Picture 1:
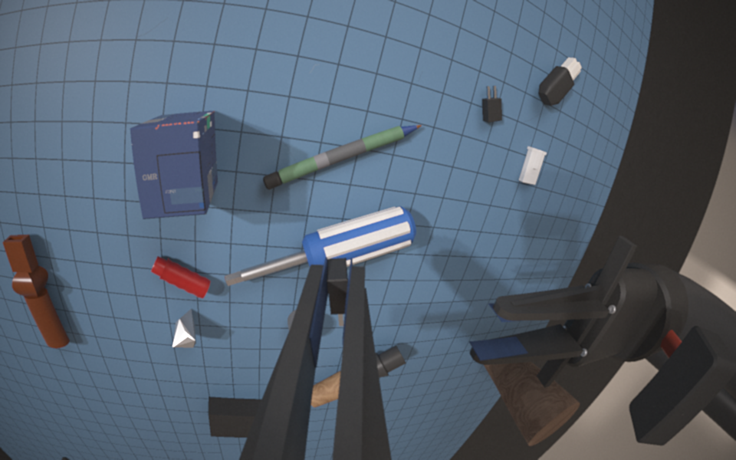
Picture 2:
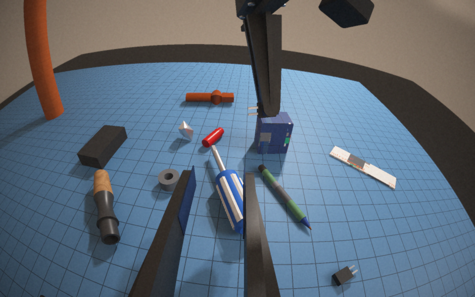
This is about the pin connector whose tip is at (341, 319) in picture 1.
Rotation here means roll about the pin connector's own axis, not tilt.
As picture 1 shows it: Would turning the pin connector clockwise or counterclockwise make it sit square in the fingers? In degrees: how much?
Clockwise, 6.7 degrees
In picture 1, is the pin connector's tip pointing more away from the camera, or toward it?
Away
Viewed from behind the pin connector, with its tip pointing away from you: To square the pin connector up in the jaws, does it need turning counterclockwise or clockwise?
Clockwise
